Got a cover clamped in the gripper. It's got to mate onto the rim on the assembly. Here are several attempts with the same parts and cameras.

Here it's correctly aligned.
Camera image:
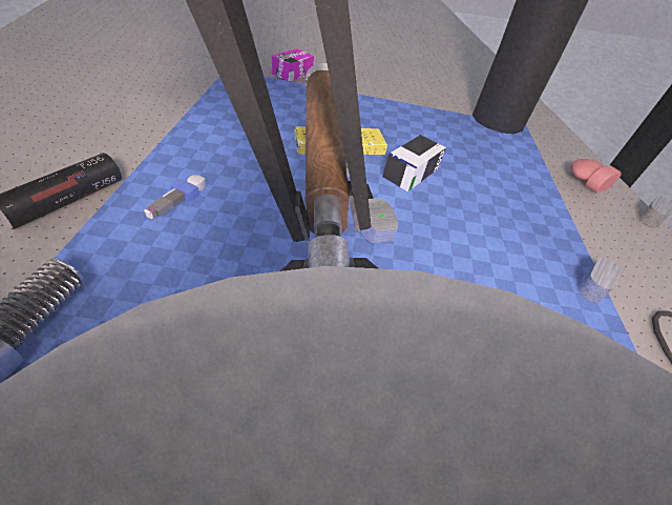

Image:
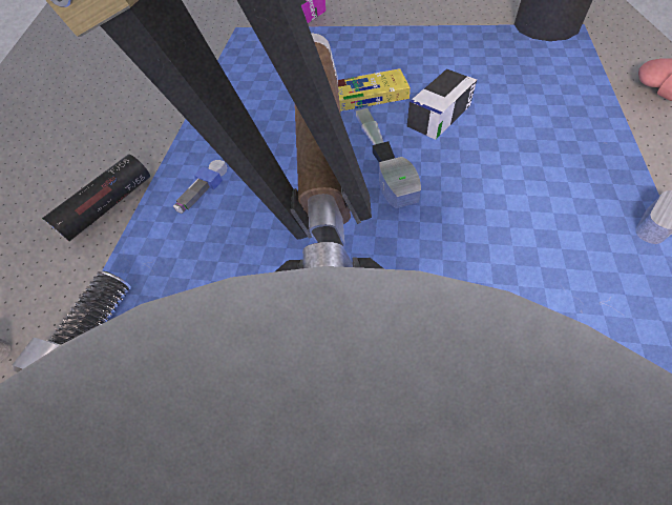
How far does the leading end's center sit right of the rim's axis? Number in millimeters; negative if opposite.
-0.2
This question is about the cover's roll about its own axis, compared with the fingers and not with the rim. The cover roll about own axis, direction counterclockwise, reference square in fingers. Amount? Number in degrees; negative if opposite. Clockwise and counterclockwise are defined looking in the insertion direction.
14
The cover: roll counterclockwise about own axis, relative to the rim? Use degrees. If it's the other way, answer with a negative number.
2
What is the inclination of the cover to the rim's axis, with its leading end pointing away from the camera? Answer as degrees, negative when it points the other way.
0
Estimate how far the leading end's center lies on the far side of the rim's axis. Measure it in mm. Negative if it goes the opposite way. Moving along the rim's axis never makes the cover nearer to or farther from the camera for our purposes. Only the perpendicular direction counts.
-0.5
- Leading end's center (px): (329,257)
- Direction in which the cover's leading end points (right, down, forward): [-0.07, -0.93, 0.37]

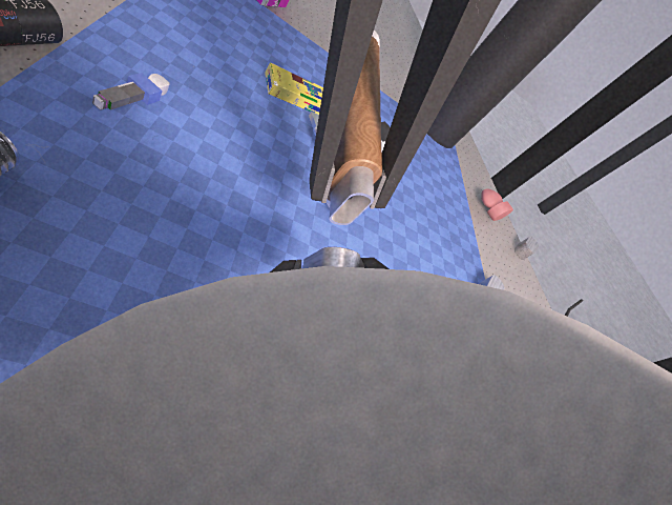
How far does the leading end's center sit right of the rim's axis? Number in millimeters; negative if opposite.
-7.4
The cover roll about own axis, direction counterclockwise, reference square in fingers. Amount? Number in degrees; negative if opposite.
-24
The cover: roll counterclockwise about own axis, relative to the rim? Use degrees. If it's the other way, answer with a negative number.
0
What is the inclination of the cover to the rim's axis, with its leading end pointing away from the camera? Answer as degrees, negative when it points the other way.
-8
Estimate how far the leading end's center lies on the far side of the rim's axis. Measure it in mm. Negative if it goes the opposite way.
-1.2
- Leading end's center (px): (330,257)
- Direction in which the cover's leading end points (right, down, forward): [0.13, -0.95, 0.28]

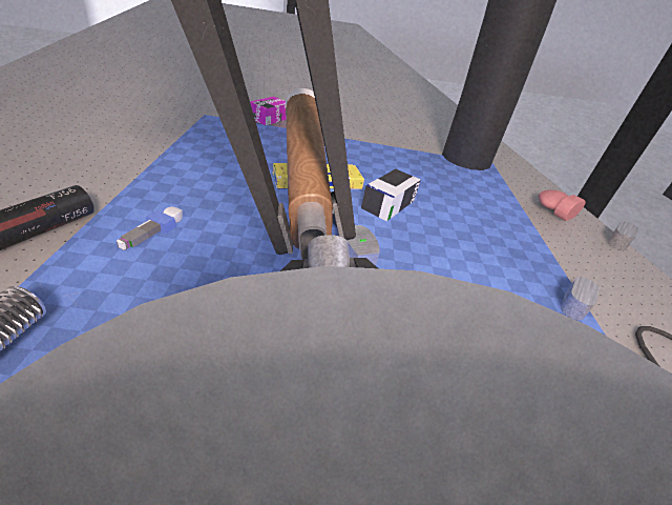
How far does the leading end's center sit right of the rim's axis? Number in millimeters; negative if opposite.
6.0
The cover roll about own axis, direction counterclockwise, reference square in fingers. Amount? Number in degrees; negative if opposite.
0
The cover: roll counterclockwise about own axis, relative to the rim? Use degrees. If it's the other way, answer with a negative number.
2
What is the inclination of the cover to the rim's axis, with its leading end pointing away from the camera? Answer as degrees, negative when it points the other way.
-8
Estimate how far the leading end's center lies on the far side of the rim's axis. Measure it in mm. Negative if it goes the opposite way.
2.4
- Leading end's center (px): (328,257)
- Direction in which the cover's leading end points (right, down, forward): [-0.04, -0.85, 0.52]

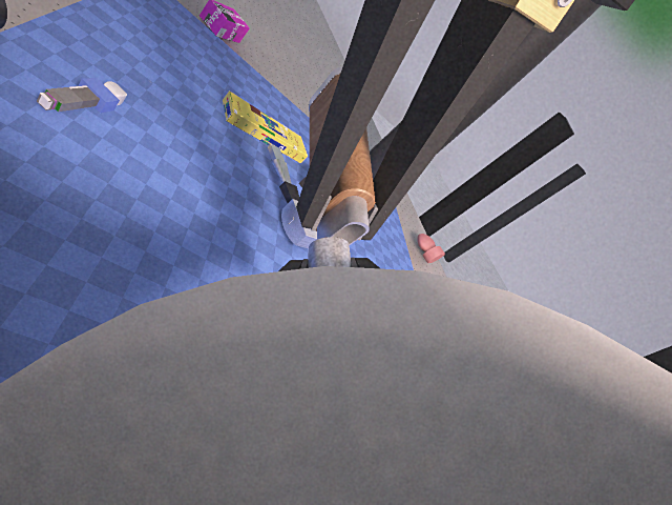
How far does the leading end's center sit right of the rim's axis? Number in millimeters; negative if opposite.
-6.3
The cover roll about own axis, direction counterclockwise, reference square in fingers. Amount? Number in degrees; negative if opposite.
-5
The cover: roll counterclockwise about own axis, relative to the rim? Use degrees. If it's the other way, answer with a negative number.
33
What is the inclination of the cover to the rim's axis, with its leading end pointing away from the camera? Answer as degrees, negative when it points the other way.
-3
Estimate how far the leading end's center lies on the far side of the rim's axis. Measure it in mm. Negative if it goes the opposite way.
-1.7
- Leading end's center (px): (327,257)
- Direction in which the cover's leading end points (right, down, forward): [-0.09, -0.88, 0.46]

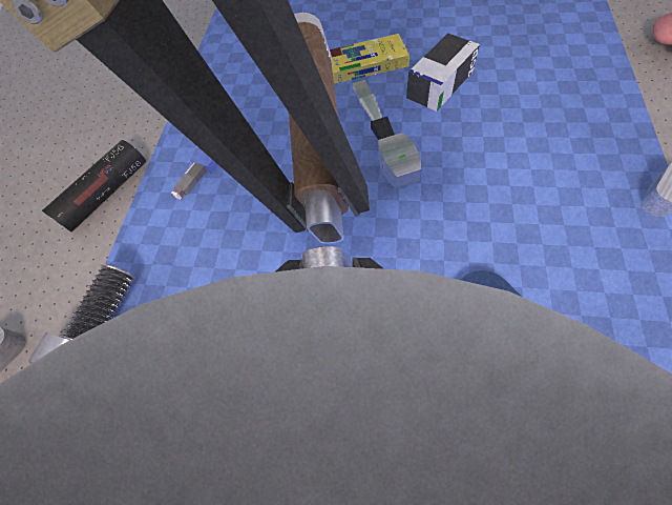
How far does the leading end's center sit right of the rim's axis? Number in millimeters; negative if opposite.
-0.2
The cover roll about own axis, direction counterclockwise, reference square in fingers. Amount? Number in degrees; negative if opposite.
13
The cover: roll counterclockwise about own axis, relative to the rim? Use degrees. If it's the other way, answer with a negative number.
0
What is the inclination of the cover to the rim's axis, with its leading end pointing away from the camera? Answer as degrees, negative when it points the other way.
0
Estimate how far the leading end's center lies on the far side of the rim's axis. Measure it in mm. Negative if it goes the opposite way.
-0.9
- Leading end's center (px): (328,257)
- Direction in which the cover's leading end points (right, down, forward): [-0.11, -0.96, 0.28]
